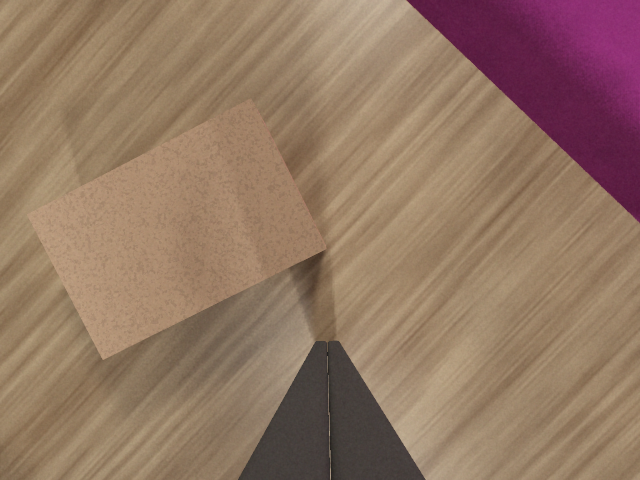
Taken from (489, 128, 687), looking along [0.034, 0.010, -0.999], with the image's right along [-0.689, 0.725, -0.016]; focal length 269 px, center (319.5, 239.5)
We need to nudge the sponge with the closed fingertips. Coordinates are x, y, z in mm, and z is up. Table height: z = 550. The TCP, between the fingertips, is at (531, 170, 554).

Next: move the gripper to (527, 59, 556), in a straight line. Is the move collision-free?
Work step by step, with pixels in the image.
Path of the gripper's tip: (327, 351) to (167, 190)
Height above the table: 4 mm to 6 mm
After 40 mm, a finger hits the sponge at (235, 293).
Answer: No.
